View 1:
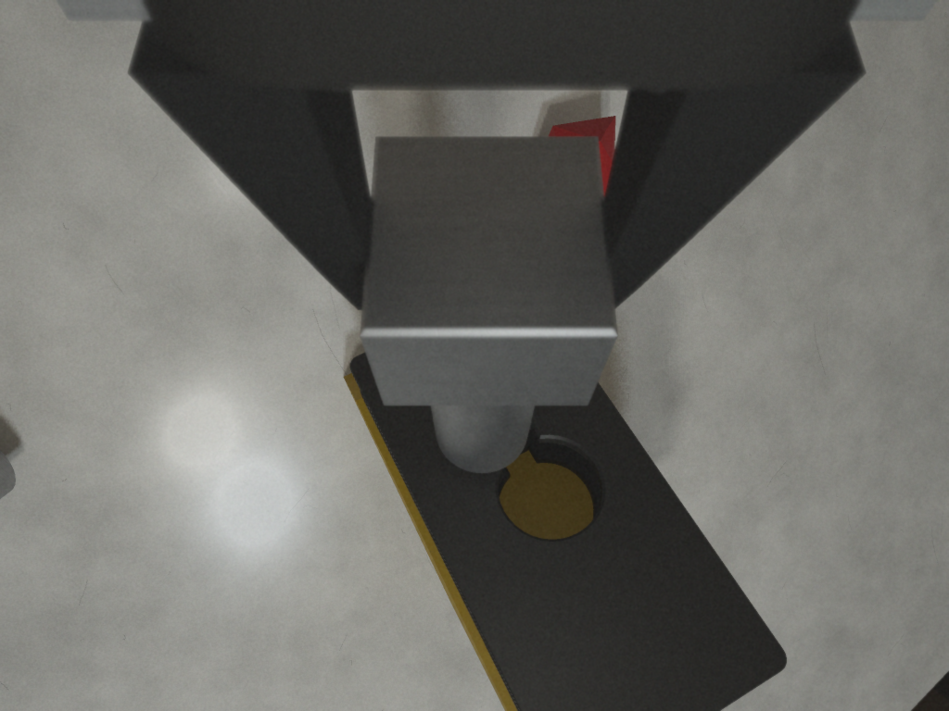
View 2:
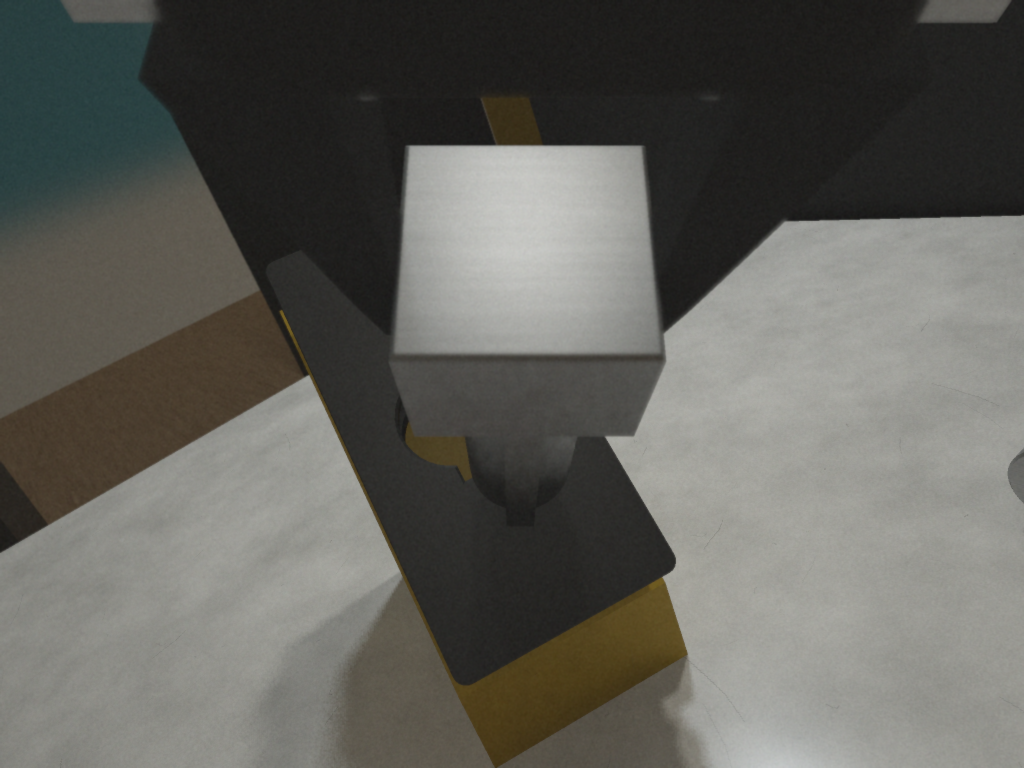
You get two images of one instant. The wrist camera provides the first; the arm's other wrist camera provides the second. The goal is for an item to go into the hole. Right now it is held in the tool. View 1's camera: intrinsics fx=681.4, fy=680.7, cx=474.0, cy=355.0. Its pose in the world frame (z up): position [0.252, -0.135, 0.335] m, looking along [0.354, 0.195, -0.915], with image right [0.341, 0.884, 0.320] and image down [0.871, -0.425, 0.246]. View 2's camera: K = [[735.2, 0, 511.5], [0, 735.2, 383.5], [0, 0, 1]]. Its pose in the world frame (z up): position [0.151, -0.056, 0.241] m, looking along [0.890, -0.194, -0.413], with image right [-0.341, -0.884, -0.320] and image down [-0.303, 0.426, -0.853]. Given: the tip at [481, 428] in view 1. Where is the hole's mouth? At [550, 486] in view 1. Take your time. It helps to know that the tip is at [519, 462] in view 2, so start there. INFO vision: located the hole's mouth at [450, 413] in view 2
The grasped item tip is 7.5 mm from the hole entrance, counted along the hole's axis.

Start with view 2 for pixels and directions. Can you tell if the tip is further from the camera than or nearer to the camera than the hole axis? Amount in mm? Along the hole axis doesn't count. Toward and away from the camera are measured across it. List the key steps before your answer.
View 2: tip at [519, 462], hole at [450, 413]
View 1: tip at [481, 428], hole at [550, 486]
Let g be the gap along the axis, d the offset away from view 2's camera, and s the offset to the right in view 2
s ≈ 24.1 mm
In view 2 it looks -19.5 mm out along the axis: 0.32 g + 0.94 d - 0.14 s = -19.5
In view 1 it looks 14.7 mm out along the axis: 0.31 g - 0.92 d - 0.25 s = 14.7
Solving: g = 7.9 mm, d = -19.9 mm
Answer: 19.9 mm nearer
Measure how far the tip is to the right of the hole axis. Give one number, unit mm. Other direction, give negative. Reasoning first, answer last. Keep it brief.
Tip at [519, 462], hole at [450, 413]
Gap along the axis ≈ 7.5 mm
Pushed straight in, it lands at [518, 467]
Its miss has a component of 68.3 px to the right
Scale that way ≈ 2.84 px/mm
Offset = 68.3 / 2.84 = 24.0 mm
Answer: 24.0
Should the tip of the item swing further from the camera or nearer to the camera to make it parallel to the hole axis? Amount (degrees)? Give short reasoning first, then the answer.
If it were straight, the item would be seen about 15° from end-on
It's seen about 19° from end-on
Its back end leans 19 - 15 = 4° further from the camera, so its tip points nearer to the camera
Answer: 4° further
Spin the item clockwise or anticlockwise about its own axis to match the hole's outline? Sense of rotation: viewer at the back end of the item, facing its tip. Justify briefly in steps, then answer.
Across its tip, its midline runs from [473, 462] to [565, 462]
Matched to the hole, that would run from [478, 482] to [559, 441]
So it's rolled about 28° clockwise
Answer: anticlockwise
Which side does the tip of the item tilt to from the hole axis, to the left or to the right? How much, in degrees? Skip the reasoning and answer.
2° right
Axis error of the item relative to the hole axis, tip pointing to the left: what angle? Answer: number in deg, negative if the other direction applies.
-2
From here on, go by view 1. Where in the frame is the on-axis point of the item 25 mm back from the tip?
[482, 404]
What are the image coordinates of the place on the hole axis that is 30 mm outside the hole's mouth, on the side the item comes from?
[555, 457]
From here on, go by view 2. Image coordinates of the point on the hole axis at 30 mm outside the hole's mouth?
[446, 383]
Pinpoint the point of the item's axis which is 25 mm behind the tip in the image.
[520, 436]
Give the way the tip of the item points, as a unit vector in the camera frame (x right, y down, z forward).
[0.00, 0.42, 0.91]
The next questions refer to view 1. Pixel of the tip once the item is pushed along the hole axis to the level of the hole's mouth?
[482, 436]
